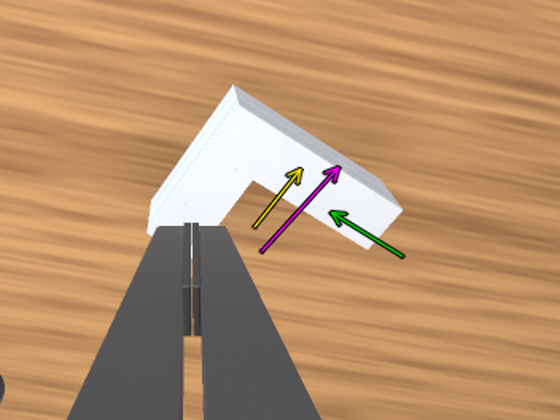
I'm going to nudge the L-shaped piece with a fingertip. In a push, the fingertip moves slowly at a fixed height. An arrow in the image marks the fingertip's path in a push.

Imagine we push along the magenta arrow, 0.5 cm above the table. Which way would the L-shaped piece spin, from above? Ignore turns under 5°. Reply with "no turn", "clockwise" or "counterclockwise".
counterclockwise
